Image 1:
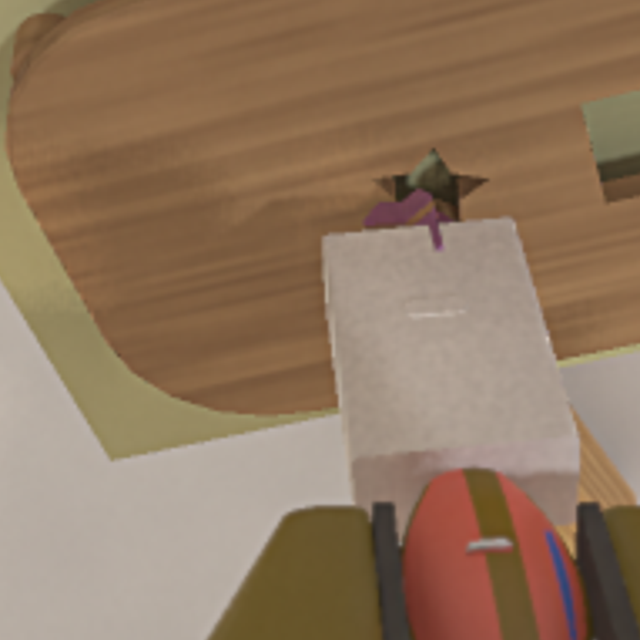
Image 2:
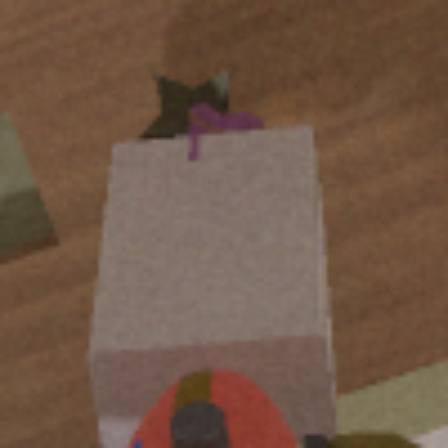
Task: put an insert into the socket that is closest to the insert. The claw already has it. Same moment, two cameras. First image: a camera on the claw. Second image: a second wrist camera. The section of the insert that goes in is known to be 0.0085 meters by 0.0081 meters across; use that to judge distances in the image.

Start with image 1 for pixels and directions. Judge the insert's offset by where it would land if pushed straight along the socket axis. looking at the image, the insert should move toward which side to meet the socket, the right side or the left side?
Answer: the right side
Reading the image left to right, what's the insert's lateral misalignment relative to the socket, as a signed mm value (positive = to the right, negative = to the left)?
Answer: -1.8 mm
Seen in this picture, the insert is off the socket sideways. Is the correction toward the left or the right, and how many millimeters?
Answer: Toward the right, 1.8 mm
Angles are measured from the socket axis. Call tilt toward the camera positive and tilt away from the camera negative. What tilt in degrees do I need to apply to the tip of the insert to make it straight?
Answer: +9°
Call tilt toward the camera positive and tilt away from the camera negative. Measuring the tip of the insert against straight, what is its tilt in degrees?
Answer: -9°
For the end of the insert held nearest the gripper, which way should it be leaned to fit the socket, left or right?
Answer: left
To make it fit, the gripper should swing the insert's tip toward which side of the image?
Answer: Right
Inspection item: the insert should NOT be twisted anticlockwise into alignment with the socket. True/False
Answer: False
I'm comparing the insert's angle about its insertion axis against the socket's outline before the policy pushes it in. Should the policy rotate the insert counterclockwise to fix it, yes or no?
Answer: Yes.
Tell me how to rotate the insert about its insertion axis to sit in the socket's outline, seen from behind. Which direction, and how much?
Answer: Counterclockwise, 13 degrees
